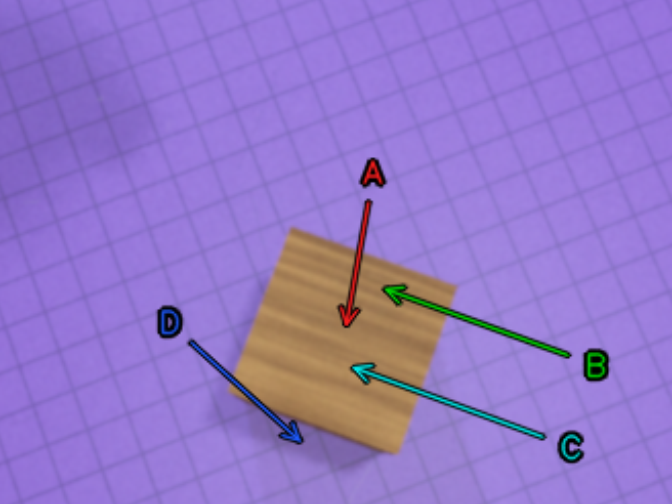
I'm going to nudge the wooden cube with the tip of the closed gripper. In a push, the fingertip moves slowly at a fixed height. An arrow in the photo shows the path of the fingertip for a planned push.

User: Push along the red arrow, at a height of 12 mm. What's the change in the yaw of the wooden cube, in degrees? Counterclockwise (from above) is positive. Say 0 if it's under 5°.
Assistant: 0
